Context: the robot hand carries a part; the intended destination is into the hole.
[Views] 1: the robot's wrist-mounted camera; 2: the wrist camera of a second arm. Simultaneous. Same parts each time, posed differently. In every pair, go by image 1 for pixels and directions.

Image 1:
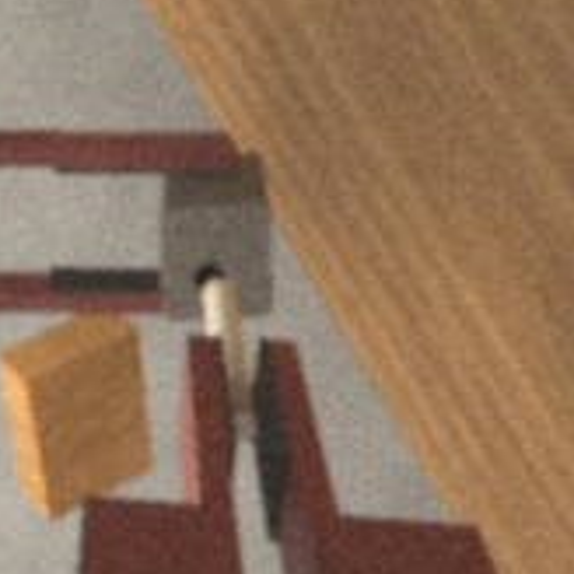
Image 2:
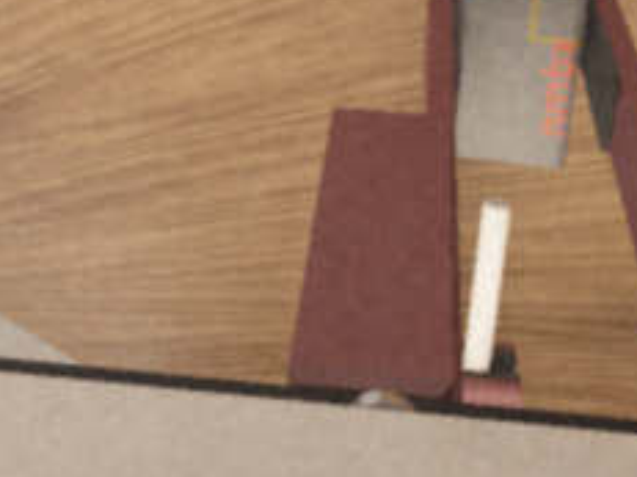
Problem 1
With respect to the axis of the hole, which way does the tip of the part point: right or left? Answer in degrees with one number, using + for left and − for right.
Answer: 2
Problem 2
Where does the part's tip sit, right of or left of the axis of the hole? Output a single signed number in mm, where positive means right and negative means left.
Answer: 1.5
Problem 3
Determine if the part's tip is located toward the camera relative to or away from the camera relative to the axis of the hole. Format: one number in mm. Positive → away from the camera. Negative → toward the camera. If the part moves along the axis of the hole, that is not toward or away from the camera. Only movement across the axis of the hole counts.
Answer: -2.0
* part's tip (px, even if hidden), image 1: [219, 292]
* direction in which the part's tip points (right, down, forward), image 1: [0.10, -0.46, 0.88]

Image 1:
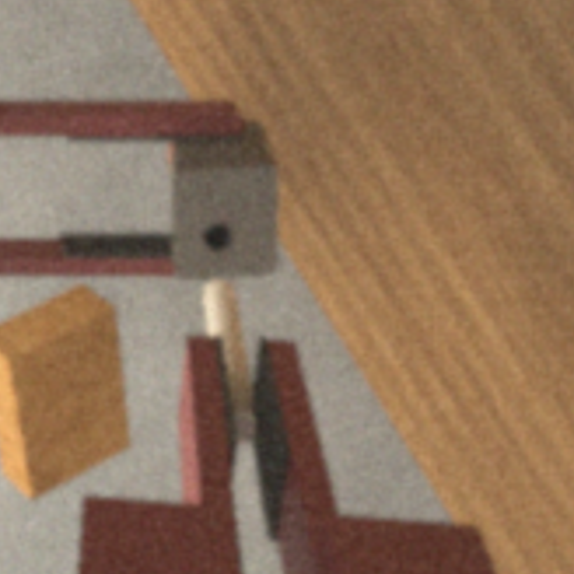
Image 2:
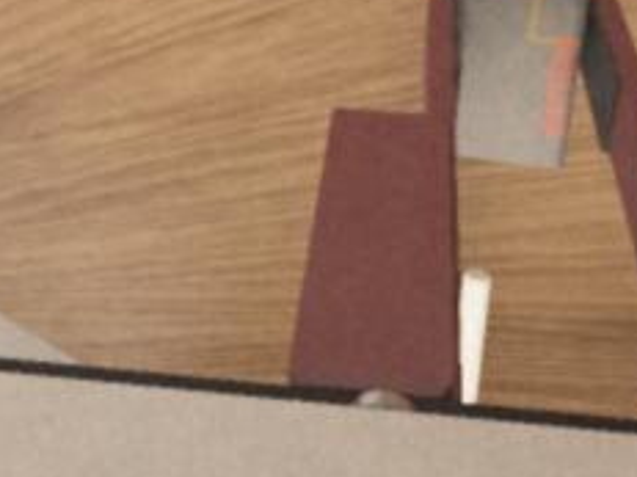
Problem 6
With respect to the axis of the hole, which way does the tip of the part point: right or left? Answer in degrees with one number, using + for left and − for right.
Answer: 0
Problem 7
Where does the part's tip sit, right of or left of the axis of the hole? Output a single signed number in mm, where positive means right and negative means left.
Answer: -1.0
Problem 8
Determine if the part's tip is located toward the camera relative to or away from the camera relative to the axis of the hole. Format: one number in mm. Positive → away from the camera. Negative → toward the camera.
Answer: -0.3
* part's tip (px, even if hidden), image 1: [219, 292]
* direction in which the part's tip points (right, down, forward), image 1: [0.10, -0.46, 0.88]

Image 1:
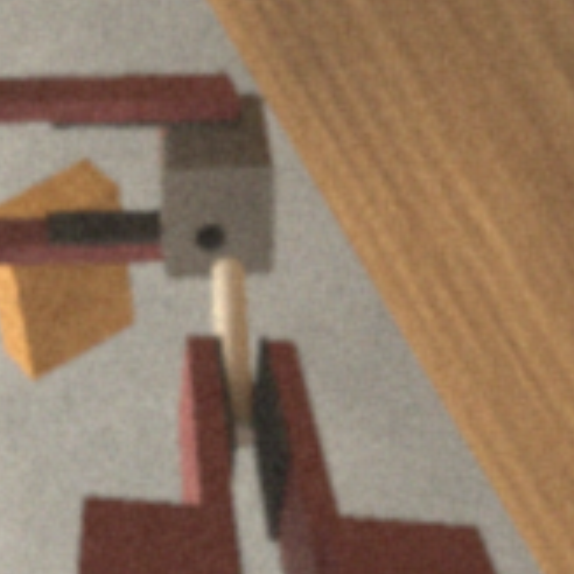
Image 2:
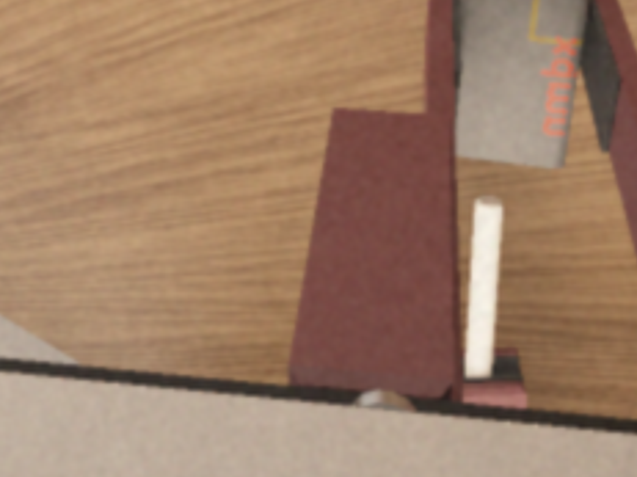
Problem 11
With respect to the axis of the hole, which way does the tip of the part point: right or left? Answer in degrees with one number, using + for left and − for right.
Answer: -1
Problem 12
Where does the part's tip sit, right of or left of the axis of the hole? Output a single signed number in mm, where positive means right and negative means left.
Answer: 2.2
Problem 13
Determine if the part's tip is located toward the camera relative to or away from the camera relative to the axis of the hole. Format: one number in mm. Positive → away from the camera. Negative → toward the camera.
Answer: -0.6
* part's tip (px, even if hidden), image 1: [228, 270]
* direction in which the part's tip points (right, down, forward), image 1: [0.13, -0.55, 0.83]

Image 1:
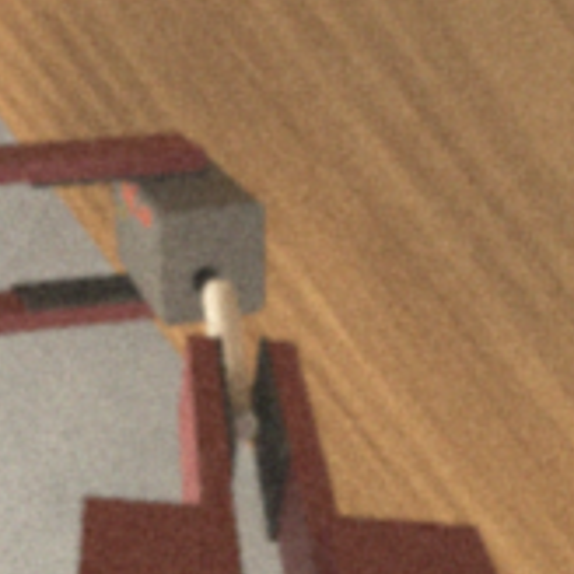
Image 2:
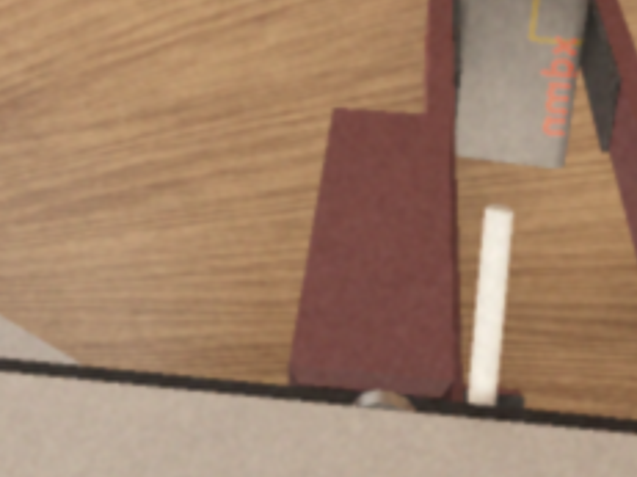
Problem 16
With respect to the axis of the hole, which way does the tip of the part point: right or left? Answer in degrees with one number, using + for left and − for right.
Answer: -15
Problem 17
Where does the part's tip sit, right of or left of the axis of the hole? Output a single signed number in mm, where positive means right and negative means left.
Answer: -1.6
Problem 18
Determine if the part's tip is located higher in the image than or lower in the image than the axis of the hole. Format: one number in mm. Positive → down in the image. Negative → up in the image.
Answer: -2.2
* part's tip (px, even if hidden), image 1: [219, 292]
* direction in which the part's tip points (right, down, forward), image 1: [0.10, -0.46, 0.88]
